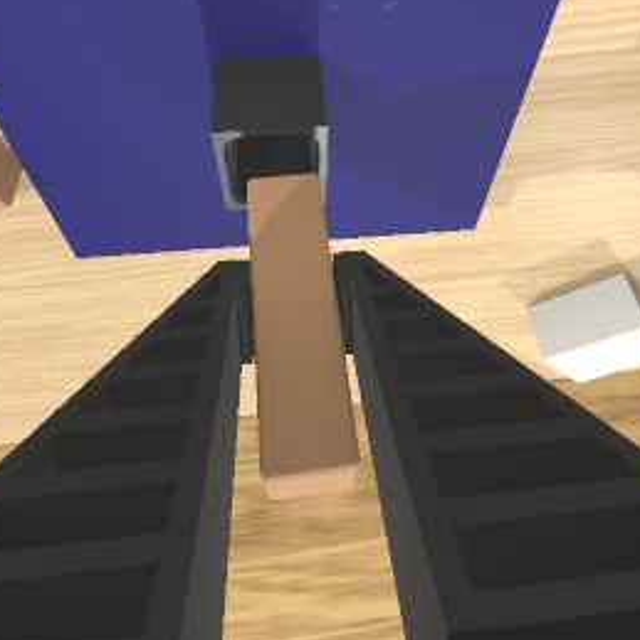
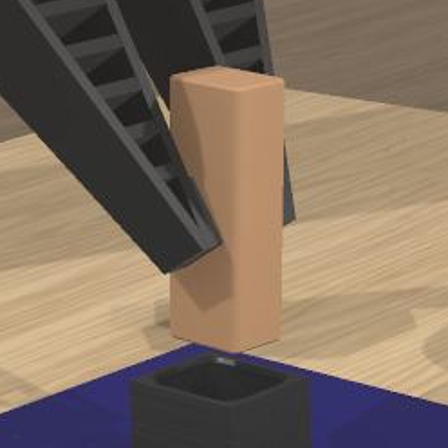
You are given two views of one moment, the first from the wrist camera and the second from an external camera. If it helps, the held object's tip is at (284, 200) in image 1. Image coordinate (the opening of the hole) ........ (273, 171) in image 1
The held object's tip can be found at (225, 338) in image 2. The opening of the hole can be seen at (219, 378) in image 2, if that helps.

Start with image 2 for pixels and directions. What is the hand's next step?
Tilt the held object's tail end 2° left, pivoting on its tip. Move the held object 1.5 mm left and 1.5 mm towards the camera. Then slide it straight in.
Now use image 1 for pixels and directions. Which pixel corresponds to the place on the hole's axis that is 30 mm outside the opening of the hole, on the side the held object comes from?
(278, 292)
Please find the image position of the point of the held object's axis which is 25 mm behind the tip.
(294, 307)
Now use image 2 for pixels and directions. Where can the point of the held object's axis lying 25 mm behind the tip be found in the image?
(226, 221)
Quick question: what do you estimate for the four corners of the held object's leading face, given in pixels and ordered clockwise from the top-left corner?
(170, 336), (215, 322), (280, 339), (235, 354)
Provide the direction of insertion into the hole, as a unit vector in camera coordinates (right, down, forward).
[0.02, 0.95, 0.31]
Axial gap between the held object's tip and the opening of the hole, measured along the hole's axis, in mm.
8.2 mm
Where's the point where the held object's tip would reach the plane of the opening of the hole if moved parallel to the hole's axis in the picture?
(226, 375)
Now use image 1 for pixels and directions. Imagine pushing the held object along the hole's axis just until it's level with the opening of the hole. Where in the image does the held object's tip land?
(282, 171)
